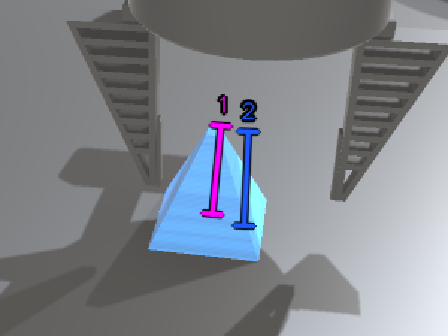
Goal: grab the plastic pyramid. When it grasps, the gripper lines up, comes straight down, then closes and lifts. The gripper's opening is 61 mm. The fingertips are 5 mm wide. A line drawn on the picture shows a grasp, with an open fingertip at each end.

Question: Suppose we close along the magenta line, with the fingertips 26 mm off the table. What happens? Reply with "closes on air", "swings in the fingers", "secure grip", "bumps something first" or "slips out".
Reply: secure grip
